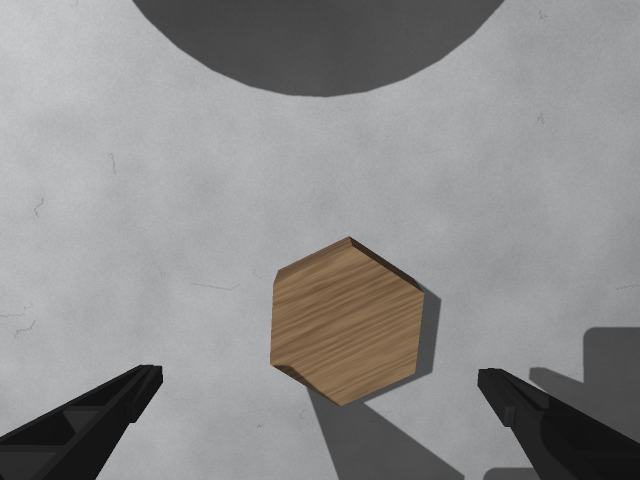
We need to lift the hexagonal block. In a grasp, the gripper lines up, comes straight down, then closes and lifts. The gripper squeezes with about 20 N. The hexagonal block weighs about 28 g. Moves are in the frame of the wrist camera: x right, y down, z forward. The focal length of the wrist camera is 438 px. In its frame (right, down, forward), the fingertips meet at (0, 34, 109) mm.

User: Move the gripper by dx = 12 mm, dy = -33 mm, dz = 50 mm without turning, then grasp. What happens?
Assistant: A finger catches its edge, and pushes it aside.
